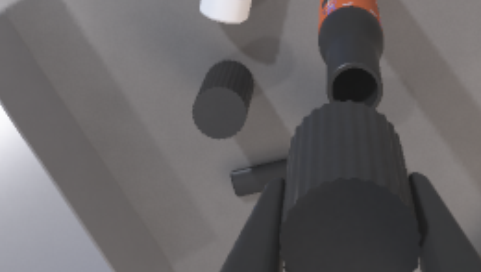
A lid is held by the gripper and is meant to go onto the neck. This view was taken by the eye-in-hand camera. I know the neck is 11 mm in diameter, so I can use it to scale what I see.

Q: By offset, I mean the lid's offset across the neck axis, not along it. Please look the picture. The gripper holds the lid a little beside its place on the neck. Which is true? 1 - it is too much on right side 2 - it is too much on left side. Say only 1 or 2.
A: 2
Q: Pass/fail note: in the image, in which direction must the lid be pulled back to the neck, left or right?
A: Right
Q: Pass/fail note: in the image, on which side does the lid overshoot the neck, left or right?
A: Left
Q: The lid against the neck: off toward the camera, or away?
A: toward the camera
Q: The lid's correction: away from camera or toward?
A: Away from the camera.
